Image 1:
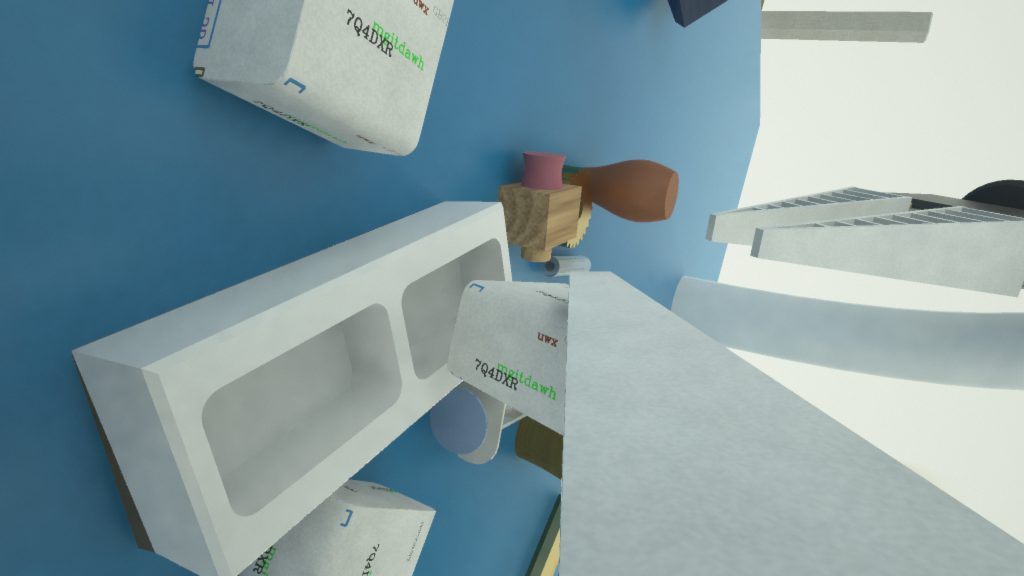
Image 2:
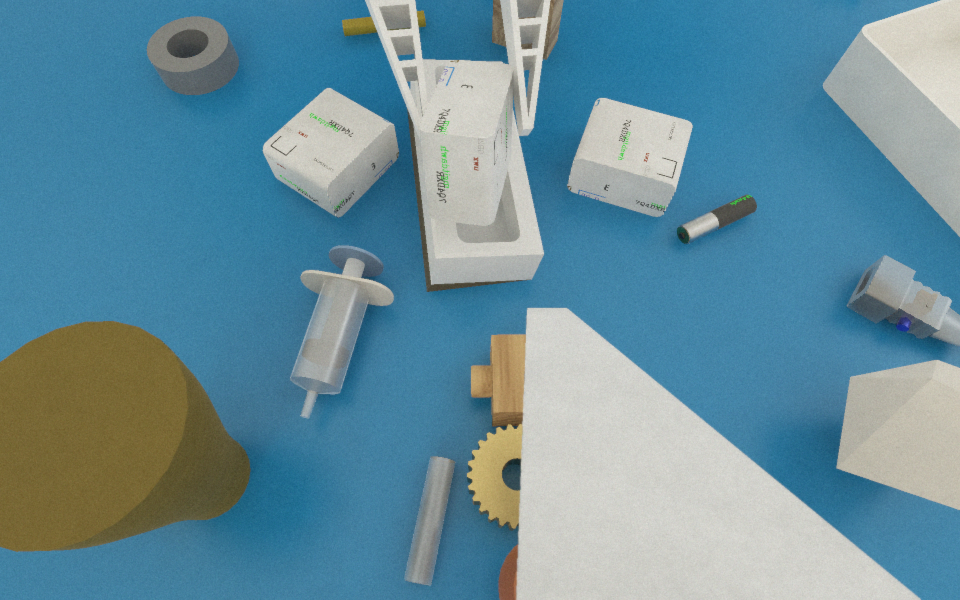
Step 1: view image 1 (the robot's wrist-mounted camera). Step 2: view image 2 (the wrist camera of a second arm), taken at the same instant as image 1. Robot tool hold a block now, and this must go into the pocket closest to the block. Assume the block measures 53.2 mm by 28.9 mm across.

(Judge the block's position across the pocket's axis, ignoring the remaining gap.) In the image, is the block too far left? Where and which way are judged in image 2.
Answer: Yes
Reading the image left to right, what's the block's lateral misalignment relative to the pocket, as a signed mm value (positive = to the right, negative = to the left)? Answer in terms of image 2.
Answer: -6.0 mm
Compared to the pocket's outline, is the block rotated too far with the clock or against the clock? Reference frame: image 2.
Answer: with
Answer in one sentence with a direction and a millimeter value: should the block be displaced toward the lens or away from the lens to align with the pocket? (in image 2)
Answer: It should be displaced 7.4 mm away from the lens.
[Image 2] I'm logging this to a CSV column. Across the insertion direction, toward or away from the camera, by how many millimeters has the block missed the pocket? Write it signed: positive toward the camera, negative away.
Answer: 7.4
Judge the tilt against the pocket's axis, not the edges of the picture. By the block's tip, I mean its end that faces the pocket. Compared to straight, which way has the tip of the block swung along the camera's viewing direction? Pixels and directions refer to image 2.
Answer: Toward the camera
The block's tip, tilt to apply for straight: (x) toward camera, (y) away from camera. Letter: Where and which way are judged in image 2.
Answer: y
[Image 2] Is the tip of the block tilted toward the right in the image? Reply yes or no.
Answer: yes
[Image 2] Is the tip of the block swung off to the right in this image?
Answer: Yes.
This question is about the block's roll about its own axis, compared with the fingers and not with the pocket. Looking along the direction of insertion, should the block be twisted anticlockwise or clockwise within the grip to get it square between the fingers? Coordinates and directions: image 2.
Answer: anticlockwise
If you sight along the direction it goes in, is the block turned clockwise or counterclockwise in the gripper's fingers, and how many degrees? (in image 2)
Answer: Clockwise, 20 degrees
